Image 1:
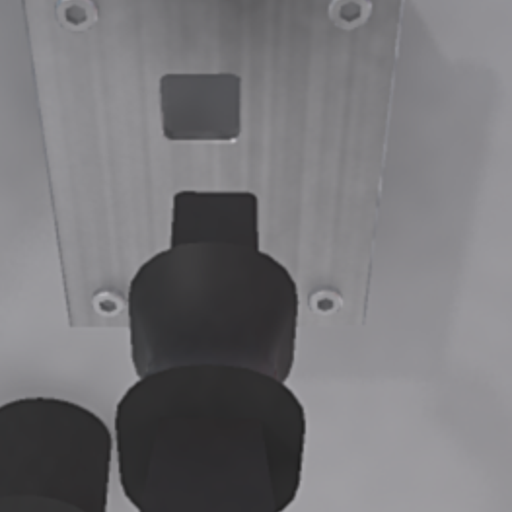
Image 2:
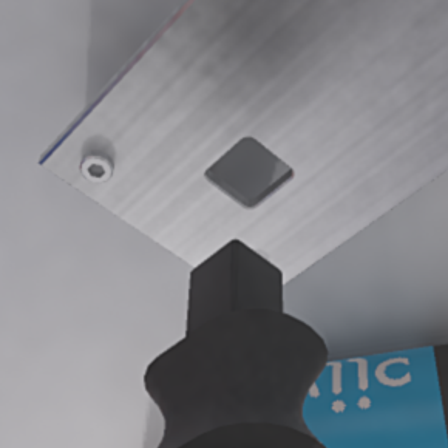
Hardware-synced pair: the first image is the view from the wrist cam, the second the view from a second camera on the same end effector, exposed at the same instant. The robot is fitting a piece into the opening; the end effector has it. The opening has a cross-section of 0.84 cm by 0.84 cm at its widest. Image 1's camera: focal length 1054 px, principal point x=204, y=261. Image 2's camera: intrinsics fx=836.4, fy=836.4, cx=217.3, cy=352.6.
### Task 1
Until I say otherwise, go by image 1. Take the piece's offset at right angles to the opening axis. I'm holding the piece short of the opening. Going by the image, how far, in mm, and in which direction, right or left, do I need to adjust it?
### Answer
1.5 mm, left
